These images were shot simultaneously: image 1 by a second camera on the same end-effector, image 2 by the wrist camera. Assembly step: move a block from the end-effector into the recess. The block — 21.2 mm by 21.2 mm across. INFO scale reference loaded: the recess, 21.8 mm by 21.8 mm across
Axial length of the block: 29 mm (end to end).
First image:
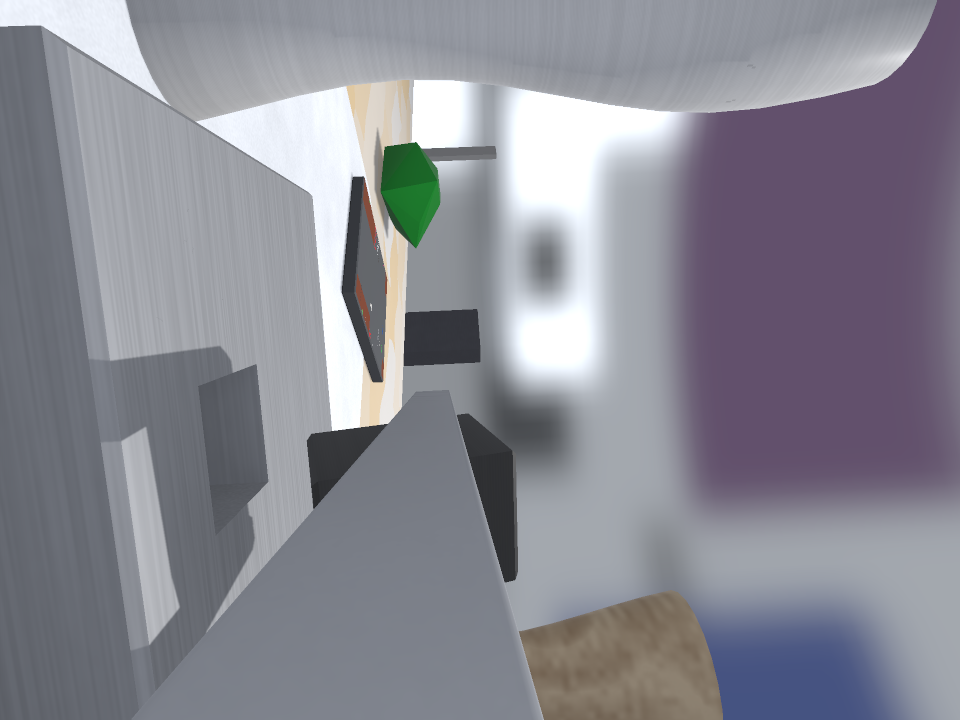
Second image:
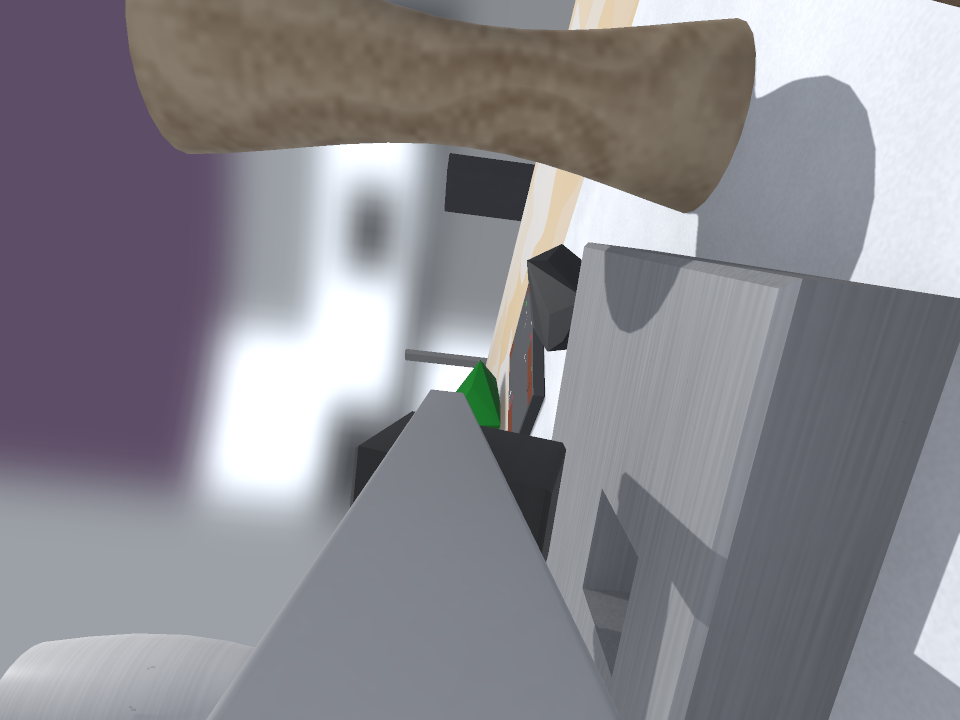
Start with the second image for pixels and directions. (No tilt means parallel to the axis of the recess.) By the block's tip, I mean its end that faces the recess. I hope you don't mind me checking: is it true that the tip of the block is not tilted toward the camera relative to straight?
No
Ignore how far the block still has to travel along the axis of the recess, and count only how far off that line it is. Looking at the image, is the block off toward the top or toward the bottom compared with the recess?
It's off toward the top of the image.
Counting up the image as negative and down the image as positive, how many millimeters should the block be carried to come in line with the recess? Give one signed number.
+6.5 mm
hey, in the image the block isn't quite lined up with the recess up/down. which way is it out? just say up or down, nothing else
up
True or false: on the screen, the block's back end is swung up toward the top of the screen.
True
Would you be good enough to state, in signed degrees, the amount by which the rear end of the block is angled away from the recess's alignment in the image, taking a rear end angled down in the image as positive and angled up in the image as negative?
-9°
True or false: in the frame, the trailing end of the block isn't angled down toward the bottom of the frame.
True
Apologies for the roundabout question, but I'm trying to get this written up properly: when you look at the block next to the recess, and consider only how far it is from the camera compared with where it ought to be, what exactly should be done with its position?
Move it farther from the camera
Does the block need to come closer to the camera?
No.
